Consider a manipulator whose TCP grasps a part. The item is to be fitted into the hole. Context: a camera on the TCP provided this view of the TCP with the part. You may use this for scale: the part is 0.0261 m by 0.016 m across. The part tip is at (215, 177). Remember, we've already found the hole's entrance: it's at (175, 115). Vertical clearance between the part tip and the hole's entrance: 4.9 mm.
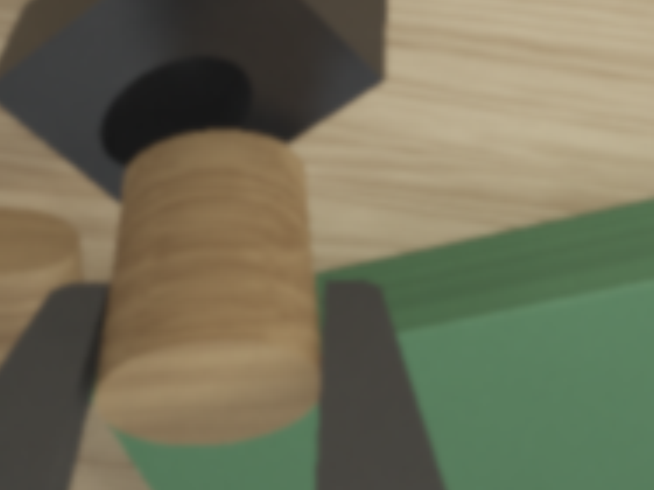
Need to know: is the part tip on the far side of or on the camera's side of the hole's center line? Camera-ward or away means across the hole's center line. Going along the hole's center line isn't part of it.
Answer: far side
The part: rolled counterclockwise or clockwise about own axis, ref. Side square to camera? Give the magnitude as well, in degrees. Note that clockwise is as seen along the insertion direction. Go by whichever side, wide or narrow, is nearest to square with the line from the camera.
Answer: counterclockwise, 5°
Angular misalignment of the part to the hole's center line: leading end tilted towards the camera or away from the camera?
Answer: away
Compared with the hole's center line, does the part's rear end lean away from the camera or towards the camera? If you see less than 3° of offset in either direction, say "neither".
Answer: towards
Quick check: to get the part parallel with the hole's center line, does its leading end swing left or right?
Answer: right
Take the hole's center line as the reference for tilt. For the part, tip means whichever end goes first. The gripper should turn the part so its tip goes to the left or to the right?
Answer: So the tip goes to the right.
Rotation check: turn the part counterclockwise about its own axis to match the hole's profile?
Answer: yes
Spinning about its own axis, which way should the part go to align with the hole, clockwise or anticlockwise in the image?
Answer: It should go anticlockwise.
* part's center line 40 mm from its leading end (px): (210, 386)
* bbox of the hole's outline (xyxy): [100, 56, 252, 171]
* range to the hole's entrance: 18.1 cm
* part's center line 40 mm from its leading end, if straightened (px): (167, 407)
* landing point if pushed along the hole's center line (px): (219, 155)
